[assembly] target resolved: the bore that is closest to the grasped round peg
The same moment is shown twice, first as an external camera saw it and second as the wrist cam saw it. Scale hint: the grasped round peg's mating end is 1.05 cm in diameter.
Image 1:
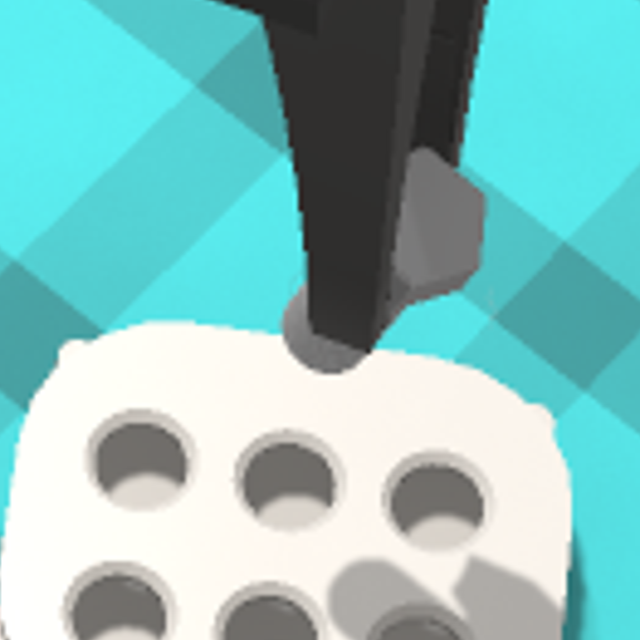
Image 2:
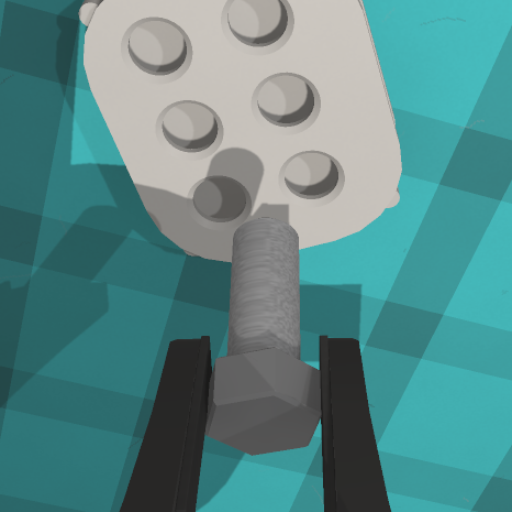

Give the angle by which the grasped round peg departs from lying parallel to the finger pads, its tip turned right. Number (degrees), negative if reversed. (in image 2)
0

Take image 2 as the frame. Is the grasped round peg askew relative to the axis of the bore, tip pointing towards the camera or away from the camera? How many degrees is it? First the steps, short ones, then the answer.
If it were straight, the grasped round peg would be seen about 35° from end-on
It's seen about 48° from end-on
Its tail end leans 48 - 35 = 13° away from the camera, so its tip points towards the camera
So: 13 degrees towards

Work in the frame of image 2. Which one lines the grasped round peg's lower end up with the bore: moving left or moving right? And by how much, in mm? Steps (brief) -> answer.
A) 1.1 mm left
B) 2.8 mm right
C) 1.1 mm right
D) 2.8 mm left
Tip at [266, 234], bore at [285, 104]
Gap along the axis ≈ 43.5 mm
Pushed straight in, it lands at [271, 110]
Its miss has a component of 14.2 px left
Scale that way ≈ 5.03 px/mm
Offset = 14.2 / 5.03 = 2.8 mm
So: B

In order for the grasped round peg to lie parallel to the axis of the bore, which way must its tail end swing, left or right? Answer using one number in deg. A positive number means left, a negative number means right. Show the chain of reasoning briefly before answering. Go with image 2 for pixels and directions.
Tip at [266, 234]
30 mm back along its center line: [263, 396]
If it were straight, that would be at [260, 362]
The difference has a component of 3.3 px right
At about 7.37 px/mm, that's 3.3 / 7.37 = 0.4 mm
Its tail end leans asin(0.4 / 30) = 1° that way, so its tip points left
So: 1

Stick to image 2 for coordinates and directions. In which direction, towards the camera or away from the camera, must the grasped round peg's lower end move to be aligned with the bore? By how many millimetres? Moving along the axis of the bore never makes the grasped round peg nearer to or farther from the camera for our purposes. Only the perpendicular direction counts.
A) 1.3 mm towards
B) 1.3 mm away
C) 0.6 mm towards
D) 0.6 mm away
A

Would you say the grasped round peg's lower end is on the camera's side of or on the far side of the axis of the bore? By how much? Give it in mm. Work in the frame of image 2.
1.3 mm to the far side
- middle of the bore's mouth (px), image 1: [290, 481]
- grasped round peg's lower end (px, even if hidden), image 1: [322, 335]
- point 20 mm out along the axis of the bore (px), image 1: [304, 405]
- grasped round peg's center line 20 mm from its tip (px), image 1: [377, 267]
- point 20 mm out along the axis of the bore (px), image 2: [285, 154]
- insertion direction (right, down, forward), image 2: [0.02, -0.54, 0.84]
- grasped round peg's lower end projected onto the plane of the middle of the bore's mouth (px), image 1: [289, 504]
